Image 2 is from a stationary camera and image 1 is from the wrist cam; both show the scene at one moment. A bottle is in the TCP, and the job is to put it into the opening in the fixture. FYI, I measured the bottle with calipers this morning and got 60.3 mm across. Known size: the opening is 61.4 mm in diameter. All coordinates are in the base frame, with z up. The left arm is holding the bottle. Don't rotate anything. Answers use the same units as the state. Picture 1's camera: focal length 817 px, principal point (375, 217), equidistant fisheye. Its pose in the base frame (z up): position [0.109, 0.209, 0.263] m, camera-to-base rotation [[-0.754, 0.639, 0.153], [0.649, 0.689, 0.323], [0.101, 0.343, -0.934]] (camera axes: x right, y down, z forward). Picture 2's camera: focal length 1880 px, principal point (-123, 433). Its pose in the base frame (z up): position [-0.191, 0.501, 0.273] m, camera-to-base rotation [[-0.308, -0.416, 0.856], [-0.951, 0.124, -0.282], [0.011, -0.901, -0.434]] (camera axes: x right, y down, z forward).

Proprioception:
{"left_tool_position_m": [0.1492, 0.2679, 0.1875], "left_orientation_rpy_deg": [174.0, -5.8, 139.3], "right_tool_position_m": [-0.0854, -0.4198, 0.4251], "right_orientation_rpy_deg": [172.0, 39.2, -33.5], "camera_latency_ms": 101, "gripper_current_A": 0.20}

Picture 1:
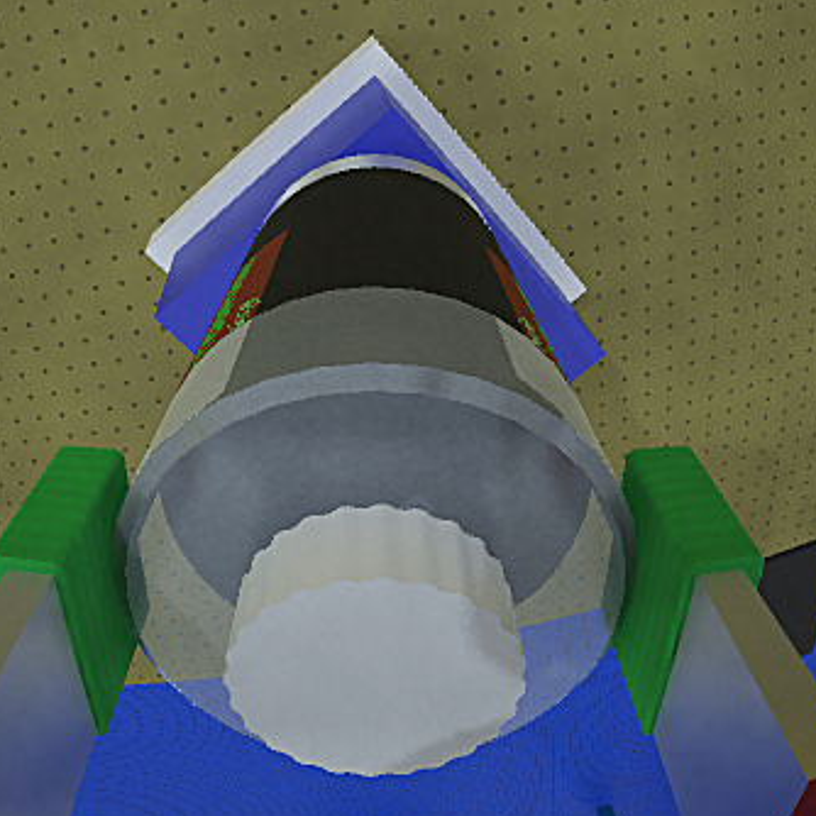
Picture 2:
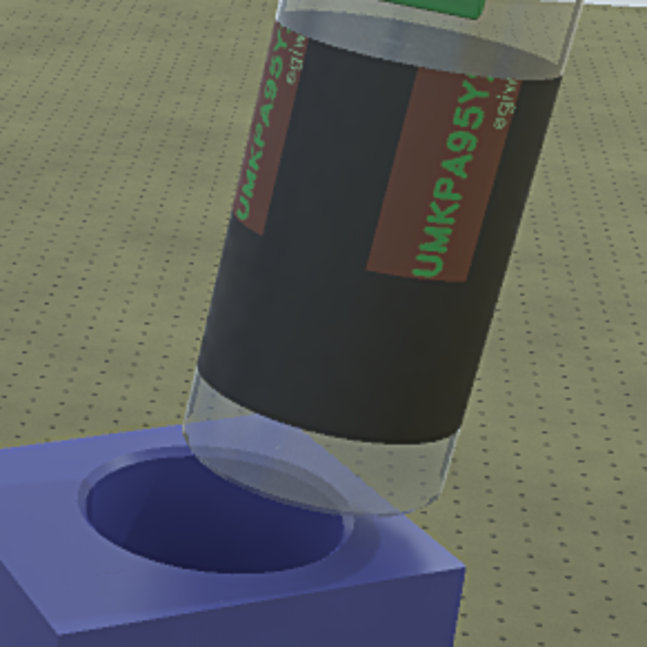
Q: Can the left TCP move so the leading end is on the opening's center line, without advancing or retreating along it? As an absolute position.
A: [0.1625, 0.2840, 0.1875]
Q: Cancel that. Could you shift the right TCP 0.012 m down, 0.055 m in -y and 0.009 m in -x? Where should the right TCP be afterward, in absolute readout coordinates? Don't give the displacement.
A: [-0.0944, -0.4748, 0.4131]
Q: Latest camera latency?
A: 101 ms
